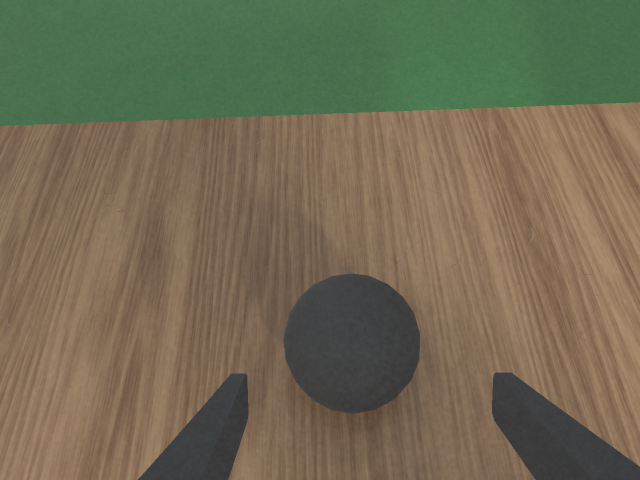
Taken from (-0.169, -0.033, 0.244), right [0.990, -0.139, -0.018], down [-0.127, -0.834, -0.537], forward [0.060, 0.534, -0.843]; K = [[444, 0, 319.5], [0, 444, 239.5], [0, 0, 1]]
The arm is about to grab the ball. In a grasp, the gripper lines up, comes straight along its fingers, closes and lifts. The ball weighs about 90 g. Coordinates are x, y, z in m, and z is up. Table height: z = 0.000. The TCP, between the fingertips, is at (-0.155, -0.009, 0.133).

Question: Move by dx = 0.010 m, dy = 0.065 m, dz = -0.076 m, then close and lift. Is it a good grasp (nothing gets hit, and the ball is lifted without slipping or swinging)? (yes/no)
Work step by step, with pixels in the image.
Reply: Open fingertips: (287, 288) and (414, 288)
Their height above the table: 0.057 m
Way in: clear.
The fingers overlap it by 0.017 m from their tips.
They meet a corner or a slope.
That's too steep for friction to hold.
Answer: no

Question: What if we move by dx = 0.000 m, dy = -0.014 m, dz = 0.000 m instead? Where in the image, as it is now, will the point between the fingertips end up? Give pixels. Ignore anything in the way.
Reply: (382, 457)

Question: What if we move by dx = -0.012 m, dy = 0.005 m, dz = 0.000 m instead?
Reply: (317, 378)
